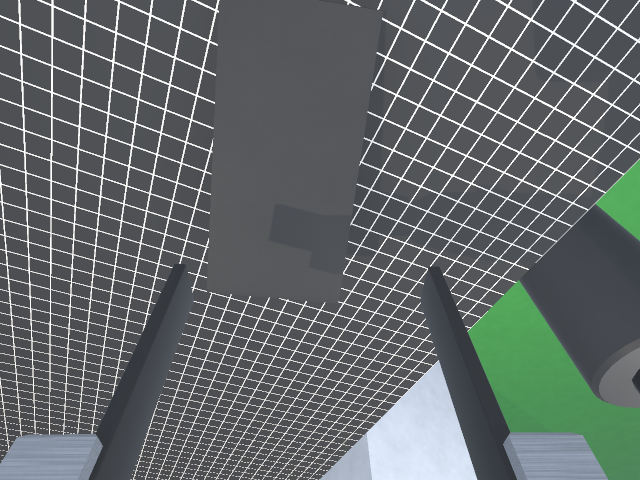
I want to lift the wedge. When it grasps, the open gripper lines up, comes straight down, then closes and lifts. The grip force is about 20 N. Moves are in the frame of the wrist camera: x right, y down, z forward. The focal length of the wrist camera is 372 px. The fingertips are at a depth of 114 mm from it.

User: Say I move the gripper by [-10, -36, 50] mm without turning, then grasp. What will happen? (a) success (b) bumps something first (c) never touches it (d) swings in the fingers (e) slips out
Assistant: a
